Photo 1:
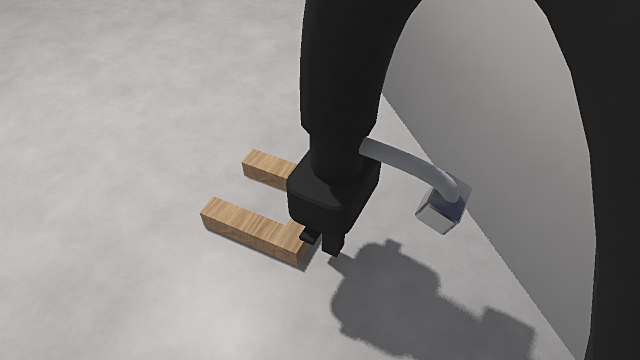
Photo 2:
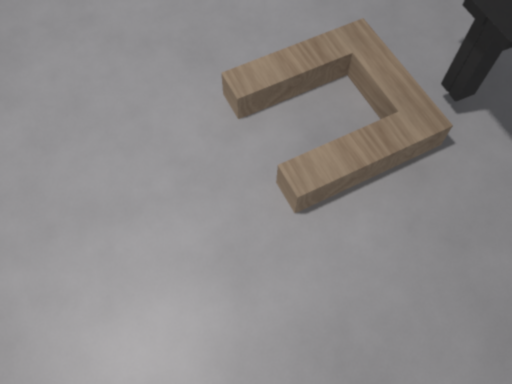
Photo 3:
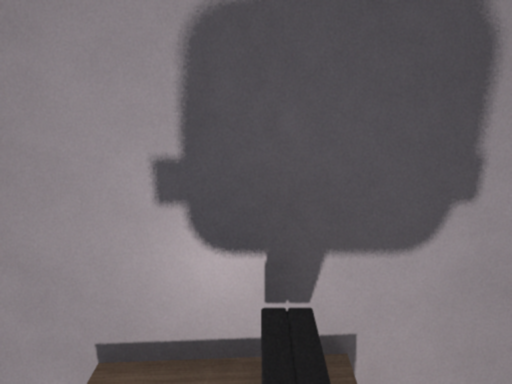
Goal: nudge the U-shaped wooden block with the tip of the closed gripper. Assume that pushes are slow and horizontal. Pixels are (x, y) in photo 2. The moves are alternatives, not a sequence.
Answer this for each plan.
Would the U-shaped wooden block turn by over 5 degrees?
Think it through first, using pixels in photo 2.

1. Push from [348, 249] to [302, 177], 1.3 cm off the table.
Center of mass: [342, 104]
Looking along the push, its line passes 5.5 cm left of the center of mass.
Pushing on the left turns it clockwise.
Answer: Yes

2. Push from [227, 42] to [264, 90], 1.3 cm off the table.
Center of mass: [342, 104]
Looking along the push, its line passes 4.2 cm right of the center of mass.
Pushing on the right turns it counterclockwise.
Answer: Yes

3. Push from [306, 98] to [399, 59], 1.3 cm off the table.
Center of mass: [342, 104]
Looking along the push, its line passes 1.5 cm left of the center of mass.
Pushing on the left turns it clockwise.
Answer: Yes

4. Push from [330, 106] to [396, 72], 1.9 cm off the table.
Center of mass: [342, 104]
Looking along the push, its line passes 0.1 cm right of the center of mass.
That leaves almost no lever to turn it.
Answer: No

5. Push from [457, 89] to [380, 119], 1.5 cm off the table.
Center of mass: [342, 104]
Looking along the push, its line passes 2.5 cm left of the center of mass.
Pushing on the left turns it clockwise.
Answer: Yes

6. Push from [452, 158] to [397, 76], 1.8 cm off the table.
Center of mass: [342, 104]
Looking along the push, its line passes 4.5 cm right of the center of mass.
Pushing on the right turns it counterclockwise.
Answer: Yes
